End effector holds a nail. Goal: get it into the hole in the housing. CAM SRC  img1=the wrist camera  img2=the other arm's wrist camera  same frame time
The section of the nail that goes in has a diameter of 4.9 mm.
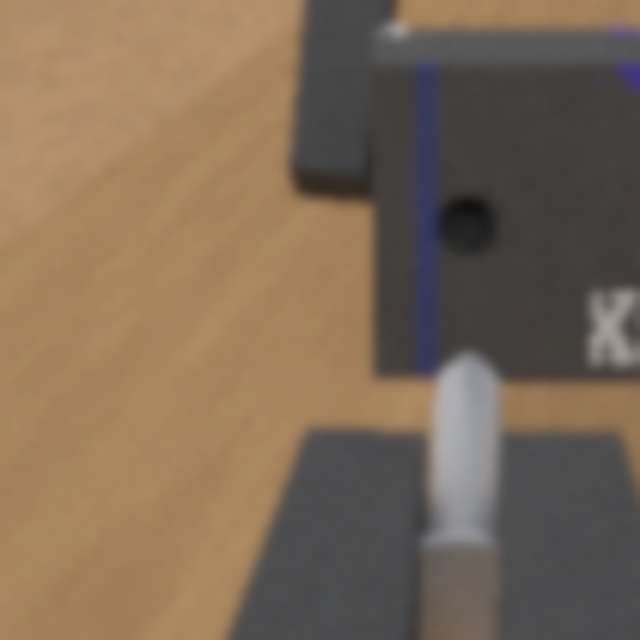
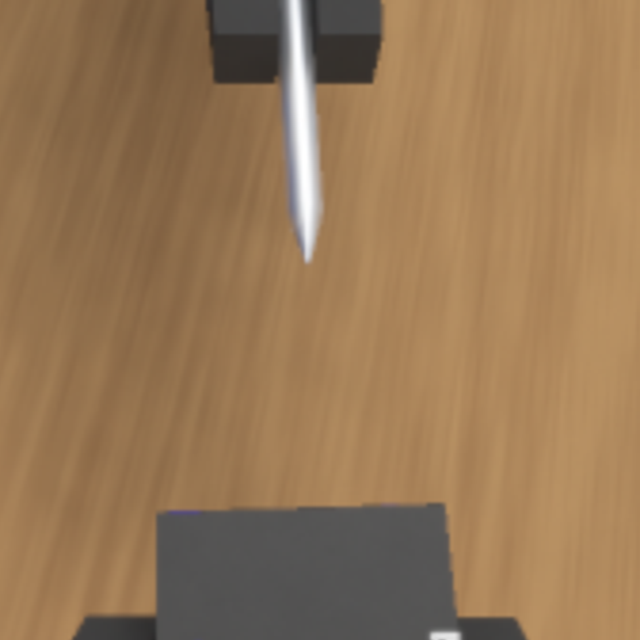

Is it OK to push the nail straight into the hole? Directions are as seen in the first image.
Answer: Yes. It's lined up and straight, so guide it straight in.
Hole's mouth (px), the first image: (467, 225)
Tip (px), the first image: (469, 356)
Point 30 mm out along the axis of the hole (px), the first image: (463, 326)
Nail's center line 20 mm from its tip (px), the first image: (465, 453)
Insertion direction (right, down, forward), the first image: [0.01, -0.20, 0.98]
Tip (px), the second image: (307, 262)
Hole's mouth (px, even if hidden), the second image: (330, 549)
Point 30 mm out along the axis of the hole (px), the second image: (315, 313)
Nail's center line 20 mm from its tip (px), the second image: (299, 129)
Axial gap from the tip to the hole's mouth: 37.0 mm
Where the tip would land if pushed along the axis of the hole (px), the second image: (325, 549)
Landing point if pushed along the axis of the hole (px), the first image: (474, 225)
